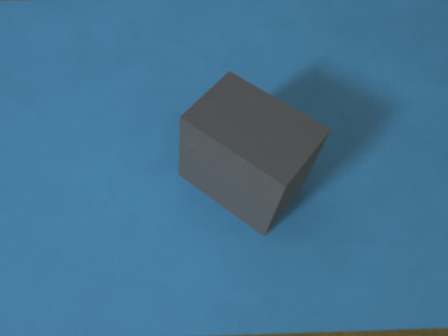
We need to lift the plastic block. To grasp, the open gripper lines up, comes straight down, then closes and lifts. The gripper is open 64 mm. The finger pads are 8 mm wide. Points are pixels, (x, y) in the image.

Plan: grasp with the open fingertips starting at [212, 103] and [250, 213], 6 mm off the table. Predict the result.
A finger hits the plastic block on the way in.
